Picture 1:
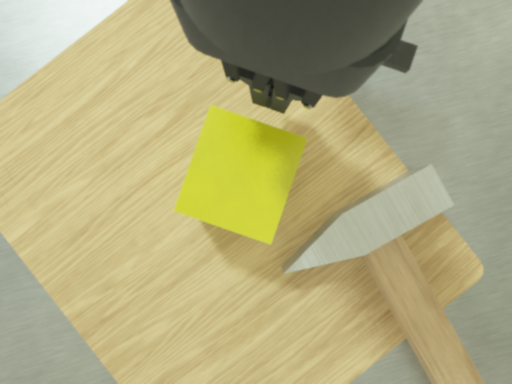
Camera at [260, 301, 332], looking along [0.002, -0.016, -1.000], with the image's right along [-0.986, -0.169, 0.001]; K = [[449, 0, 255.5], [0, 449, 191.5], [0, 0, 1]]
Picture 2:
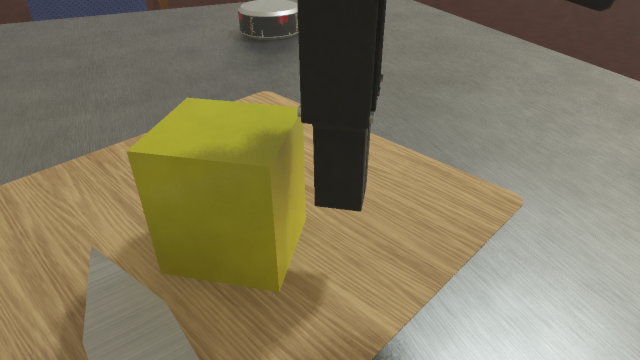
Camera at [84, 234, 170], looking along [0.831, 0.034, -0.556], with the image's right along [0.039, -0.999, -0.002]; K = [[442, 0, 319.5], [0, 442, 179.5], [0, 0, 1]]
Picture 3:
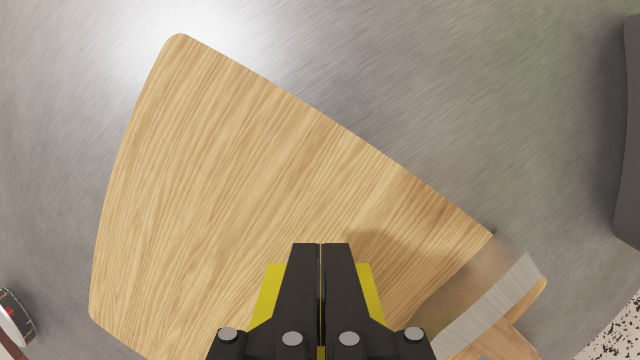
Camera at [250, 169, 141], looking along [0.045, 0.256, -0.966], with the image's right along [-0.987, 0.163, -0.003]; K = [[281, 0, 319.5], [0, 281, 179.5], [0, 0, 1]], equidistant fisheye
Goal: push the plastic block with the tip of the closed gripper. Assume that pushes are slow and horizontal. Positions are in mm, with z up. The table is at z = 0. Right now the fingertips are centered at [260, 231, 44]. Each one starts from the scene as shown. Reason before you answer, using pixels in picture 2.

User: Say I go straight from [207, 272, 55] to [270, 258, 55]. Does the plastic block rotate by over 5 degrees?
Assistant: Center of mass: [231, 191]
Path: [234, 251] to [288, 163]
Looking along the push, its line passes 30 mm right of the center of mass.
Pushing on the right turns it counterclockwise.
Answer: Yes.

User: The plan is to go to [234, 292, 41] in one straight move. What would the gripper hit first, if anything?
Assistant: Path of the gripper's tip: [341, 195] to [206, 231]
Height above the table: 44 mm to 41 mm
After 18 mm, a finger hits the plastic block at [288, 132].
Answer: The plastic block
